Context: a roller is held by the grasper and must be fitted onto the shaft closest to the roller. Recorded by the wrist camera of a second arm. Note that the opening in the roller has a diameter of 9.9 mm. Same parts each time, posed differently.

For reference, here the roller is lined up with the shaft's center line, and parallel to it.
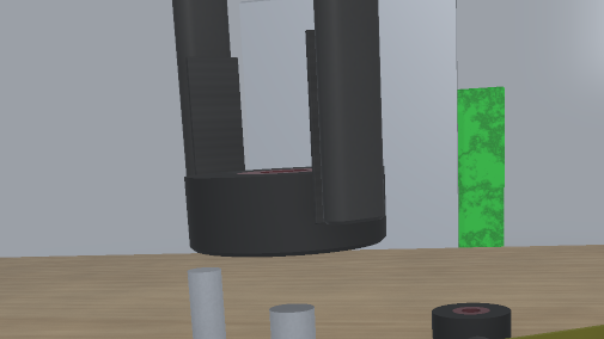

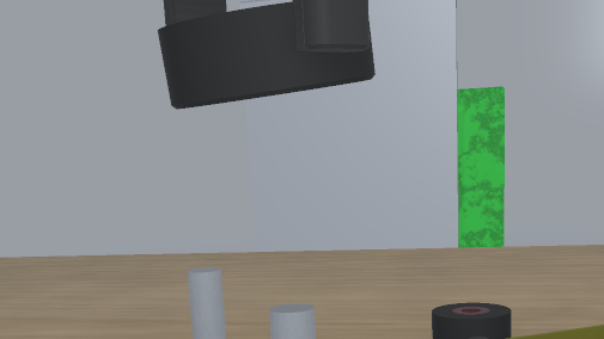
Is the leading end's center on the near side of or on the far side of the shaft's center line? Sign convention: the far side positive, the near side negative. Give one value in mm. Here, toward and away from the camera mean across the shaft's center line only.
-0.9

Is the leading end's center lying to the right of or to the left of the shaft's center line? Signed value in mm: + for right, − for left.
-1.2

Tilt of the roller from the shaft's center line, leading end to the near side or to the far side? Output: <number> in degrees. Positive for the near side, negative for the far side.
-4

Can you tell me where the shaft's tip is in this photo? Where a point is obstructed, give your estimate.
(291, 308)

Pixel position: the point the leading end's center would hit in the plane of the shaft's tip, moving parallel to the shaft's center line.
(286, 309)

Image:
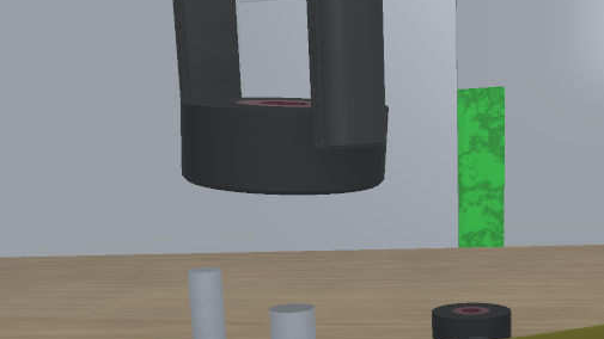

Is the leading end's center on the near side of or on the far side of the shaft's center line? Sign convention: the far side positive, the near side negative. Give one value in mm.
-1.8

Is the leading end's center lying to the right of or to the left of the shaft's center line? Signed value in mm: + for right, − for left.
-0.3

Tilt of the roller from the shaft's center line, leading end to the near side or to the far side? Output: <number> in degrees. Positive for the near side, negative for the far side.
-6

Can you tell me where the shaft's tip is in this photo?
(291, 308)

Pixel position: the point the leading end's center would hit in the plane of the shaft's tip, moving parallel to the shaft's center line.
(290, 309)

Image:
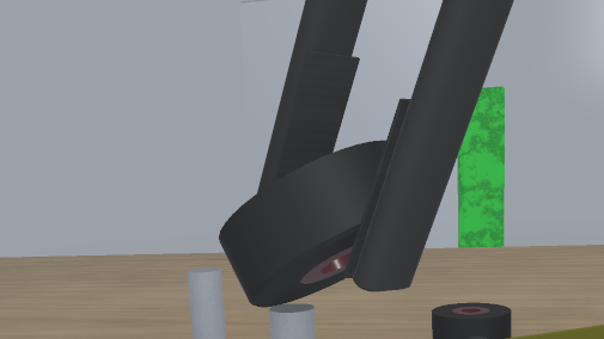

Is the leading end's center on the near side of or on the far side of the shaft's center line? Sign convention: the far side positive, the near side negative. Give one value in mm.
-7.2

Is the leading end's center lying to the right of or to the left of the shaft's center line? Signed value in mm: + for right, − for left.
+10.6

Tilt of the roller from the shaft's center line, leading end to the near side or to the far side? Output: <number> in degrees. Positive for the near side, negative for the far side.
+21

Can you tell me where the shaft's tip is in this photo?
(291, 308)

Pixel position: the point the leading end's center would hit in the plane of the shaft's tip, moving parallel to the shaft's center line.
(345, 312)
